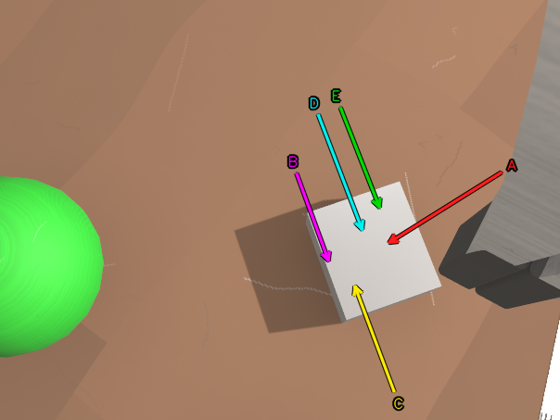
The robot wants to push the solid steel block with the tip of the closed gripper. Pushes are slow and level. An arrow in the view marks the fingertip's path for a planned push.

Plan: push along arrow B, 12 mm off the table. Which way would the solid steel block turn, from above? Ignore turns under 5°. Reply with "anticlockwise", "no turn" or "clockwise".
anticlockwise
